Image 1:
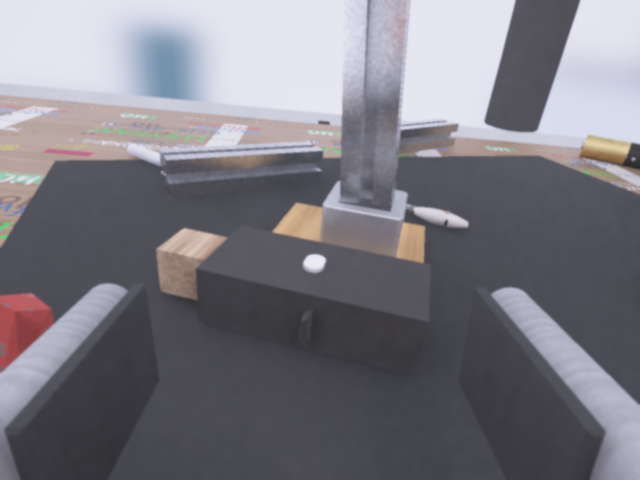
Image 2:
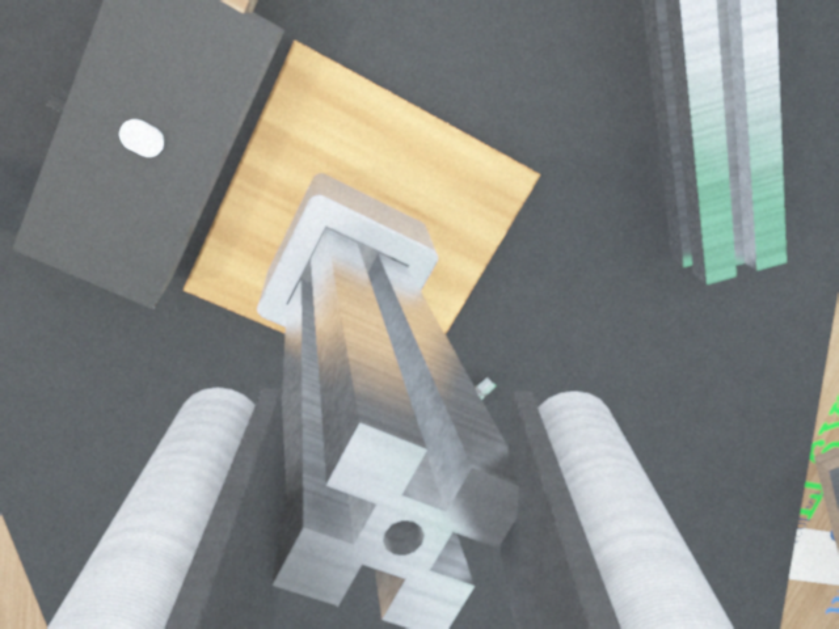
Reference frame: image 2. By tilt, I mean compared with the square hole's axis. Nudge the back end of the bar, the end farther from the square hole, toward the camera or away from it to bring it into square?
Away from it
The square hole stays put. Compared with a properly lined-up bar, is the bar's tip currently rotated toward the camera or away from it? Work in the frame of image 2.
The tip is rotated 5° away from the camera.
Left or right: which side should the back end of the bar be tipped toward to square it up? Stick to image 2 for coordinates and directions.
Left
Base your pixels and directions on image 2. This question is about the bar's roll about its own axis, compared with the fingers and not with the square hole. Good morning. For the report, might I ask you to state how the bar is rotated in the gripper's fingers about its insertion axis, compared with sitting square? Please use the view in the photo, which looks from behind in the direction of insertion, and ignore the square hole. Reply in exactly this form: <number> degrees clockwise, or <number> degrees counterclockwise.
27 degrees clockwise
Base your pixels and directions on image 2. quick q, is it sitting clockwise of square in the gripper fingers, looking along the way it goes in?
yes
